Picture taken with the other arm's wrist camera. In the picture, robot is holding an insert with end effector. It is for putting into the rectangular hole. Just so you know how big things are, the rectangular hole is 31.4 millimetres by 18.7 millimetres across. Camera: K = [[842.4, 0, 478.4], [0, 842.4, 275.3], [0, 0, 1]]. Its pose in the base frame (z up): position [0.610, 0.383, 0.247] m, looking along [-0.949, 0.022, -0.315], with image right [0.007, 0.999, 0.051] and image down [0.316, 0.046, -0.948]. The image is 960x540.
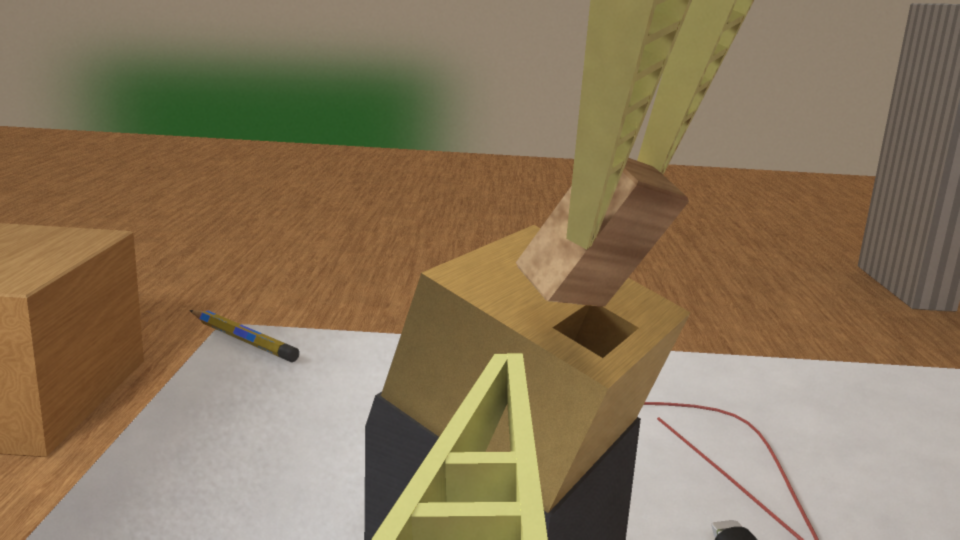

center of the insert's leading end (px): x=559, y=287
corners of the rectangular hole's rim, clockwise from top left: x=552, y=327, x=592, y=300, x=639, y=327, x=602, y=358
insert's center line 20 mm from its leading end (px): x=598, y=237
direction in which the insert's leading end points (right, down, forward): [-0.53, 0.75, 0.39]
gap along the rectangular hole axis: 1.44 cm
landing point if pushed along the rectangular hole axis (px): x=543, y=325
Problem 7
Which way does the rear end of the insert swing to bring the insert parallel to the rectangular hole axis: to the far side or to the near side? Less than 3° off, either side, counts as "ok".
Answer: near side
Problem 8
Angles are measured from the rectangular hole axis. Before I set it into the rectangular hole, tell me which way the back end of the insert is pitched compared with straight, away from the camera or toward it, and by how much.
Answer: Away from the camera by 5°
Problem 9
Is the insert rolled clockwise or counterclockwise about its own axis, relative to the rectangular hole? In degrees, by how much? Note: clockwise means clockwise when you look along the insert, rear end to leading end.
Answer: clockwise, 19°
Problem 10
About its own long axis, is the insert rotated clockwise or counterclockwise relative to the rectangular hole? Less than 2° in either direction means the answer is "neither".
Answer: clockwise
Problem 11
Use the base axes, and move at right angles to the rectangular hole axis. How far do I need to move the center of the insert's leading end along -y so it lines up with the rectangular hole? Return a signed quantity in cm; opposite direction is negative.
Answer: -1.85
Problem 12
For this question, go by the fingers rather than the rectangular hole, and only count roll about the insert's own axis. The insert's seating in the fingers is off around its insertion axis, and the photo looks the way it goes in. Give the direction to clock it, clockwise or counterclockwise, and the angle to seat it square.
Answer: counterclockwise, 22°
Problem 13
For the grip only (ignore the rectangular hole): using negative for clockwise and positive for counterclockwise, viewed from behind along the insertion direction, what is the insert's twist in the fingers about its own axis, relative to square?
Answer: -22°
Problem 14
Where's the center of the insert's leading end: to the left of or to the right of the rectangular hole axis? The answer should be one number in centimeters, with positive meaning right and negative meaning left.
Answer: -1.58
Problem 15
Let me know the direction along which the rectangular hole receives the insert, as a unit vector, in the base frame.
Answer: [-0.16, -0.26, -0.95]
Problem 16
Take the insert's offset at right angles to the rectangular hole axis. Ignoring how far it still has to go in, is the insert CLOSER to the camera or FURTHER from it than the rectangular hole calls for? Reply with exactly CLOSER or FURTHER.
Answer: CLOSER
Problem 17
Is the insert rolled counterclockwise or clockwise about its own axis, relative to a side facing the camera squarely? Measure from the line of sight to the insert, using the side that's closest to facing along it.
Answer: clockwise
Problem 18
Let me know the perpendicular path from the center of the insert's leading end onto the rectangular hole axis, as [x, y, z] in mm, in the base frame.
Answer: [-9.1, 18.5, -3.5]
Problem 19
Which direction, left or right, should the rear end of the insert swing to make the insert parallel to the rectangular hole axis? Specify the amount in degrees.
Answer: left, 13°
